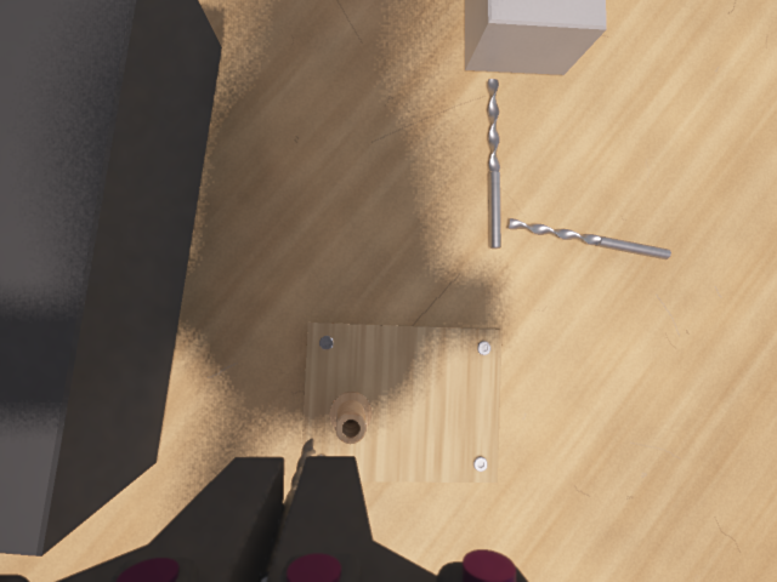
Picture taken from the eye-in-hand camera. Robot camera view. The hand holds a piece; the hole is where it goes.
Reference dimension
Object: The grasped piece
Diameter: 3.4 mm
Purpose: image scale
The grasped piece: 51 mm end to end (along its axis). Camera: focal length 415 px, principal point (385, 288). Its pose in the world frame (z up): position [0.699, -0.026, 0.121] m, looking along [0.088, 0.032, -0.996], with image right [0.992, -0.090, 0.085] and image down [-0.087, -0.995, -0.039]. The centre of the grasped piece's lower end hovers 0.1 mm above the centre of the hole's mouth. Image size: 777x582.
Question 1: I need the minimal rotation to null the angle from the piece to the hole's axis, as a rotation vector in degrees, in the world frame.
[0, 0, 0]
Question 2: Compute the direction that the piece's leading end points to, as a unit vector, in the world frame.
[0.00, 0.00, -1.00]
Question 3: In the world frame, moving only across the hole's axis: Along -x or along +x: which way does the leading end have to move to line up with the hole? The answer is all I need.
+x
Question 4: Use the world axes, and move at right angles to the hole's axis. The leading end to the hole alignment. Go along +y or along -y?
+y
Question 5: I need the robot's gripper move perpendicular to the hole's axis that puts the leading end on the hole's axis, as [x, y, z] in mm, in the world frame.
[10.1, 2.7, 0.0]
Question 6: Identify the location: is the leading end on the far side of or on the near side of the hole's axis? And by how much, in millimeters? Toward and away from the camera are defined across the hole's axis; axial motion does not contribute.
5 mm to the far side
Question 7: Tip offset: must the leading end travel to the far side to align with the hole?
no
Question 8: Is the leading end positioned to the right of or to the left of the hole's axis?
left
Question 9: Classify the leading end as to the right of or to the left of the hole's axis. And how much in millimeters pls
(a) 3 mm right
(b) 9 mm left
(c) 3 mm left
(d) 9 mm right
b
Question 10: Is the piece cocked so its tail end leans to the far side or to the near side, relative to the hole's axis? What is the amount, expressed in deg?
0°
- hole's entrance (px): (351, 428)
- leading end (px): (310, 444)
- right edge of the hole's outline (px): (359, 429)
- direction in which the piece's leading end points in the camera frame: [-0.08, 0.04, 1.00]
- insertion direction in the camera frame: [-0.08, 0.04, 1.00]
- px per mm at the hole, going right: 4.1
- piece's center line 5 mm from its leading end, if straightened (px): (308, 452)
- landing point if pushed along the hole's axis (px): (310, 444)
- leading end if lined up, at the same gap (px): (351, 428)
